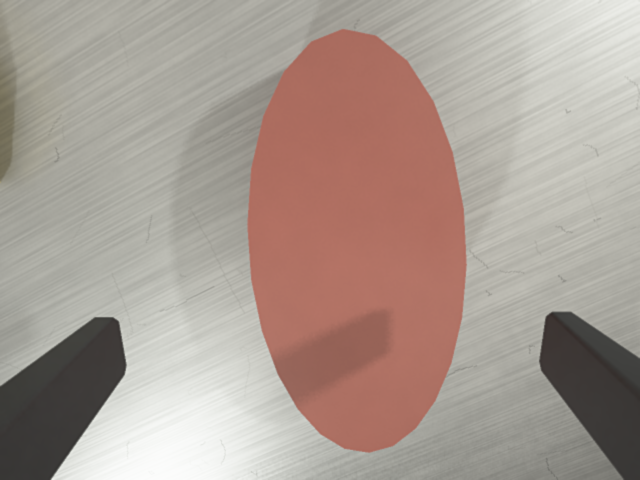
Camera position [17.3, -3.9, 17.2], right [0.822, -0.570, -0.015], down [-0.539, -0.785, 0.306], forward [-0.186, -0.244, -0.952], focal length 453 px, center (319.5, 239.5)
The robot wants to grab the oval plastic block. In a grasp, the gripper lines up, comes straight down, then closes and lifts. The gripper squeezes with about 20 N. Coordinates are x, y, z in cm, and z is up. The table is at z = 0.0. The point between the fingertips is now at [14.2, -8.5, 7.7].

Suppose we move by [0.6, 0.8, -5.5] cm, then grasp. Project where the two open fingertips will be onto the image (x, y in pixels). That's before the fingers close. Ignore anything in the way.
[189, 235] and [476, 230]

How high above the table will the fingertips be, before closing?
2.3 cm

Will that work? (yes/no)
yes

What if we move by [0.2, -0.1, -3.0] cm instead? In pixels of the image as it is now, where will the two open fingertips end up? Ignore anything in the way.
[173, 291] and [504, 286]

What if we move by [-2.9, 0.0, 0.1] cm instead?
[34, 404] and [434, 401]
